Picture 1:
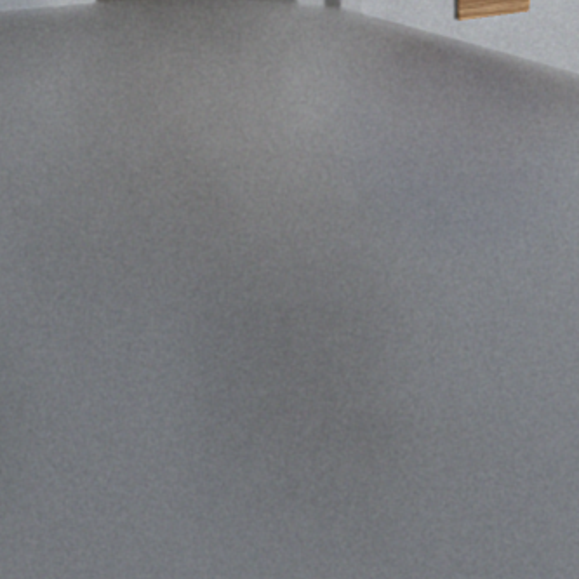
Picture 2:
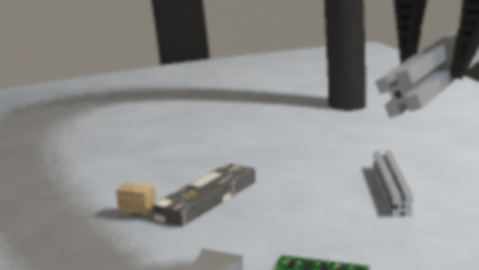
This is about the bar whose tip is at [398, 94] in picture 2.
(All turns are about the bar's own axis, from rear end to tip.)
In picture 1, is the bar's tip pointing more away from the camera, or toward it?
away

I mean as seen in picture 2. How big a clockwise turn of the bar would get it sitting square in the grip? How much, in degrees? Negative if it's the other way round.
23
